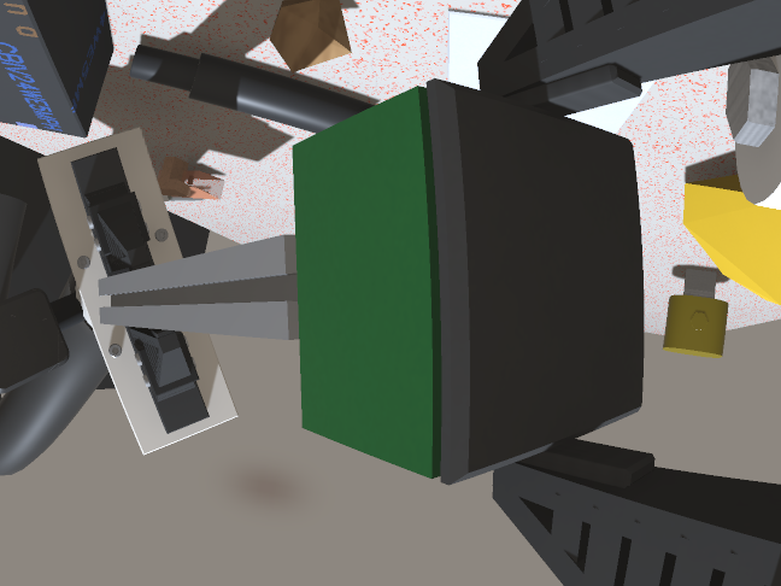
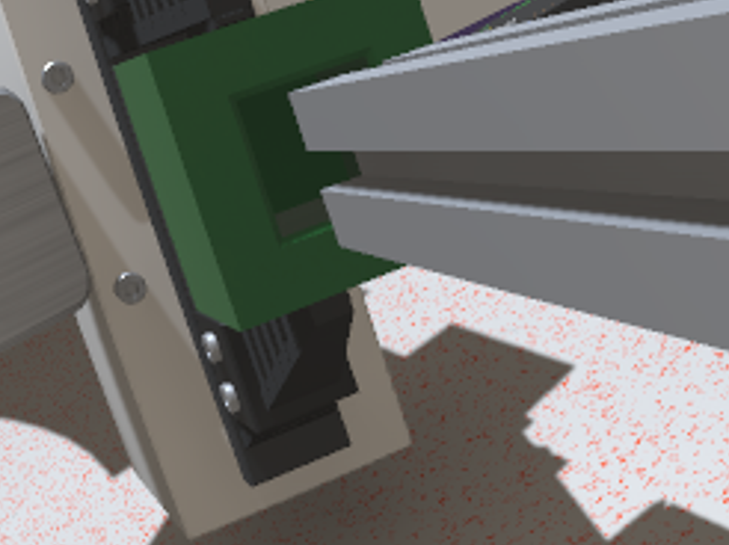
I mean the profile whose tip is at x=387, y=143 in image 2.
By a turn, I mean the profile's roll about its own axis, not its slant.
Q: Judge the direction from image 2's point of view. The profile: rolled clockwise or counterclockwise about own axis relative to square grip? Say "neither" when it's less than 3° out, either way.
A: Counterclockwise
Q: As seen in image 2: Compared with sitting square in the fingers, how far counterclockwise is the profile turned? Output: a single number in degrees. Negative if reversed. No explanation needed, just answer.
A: 18
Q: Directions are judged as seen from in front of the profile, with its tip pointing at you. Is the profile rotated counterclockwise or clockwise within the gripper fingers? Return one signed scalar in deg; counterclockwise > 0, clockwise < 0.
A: -18
